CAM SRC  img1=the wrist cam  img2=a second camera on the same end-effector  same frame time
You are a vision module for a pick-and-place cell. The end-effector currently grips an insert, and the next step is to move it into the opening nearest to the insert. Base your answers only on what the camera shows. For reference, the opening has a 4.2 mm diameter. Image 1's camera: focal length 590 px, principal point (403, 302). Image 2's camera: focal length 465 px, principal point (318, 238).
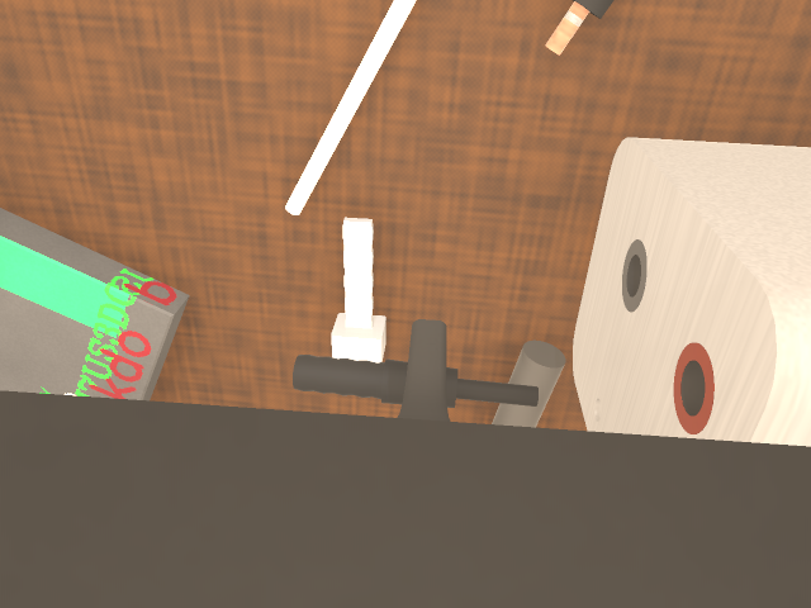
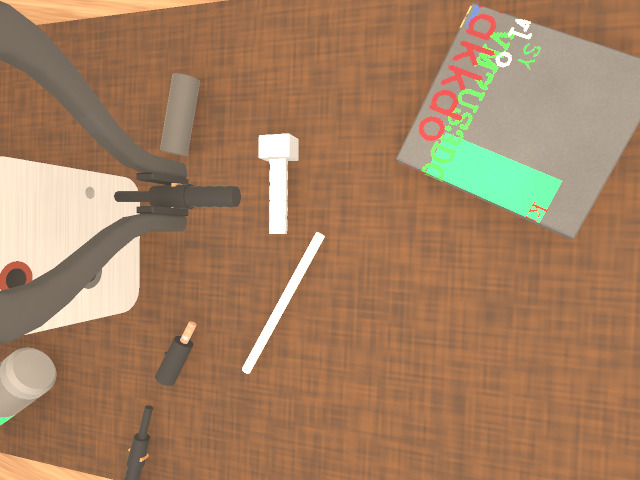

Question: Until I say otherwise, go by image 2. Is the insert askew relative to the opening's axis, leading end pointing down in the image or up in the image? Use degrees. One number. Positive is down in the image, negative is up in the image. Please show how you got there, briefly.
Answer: Leading end at (117, 196)
30 mm back along its center line: (195, 196)
If it were straight, that would be at (194, 195)
The difference has a component of 1.1 px down in the image
At about 3.1 px/mm, that's 1.1 / 3.1 = 0.4 mm
Its back end leans asin(0.4 / 30) = 1° that way, so its leading end points up in the image
So: -1
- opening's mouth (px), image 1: (598, 410)
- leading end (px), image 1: (537, 396)
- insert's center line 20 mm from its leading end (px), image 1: (428, 385)
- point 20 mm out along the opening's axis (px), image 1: (487, 401)
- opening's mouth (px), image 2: (90, 192)
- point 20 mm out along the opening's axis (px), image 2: (138, 191)
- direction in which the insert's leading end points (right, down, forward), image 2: [-0.96, -0.03, 0.28]
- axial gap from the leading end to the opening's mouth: 11.1 mm
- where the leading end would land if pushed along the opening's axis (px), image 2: (91, 196)
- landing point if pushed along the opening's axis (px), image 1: (598, 401)
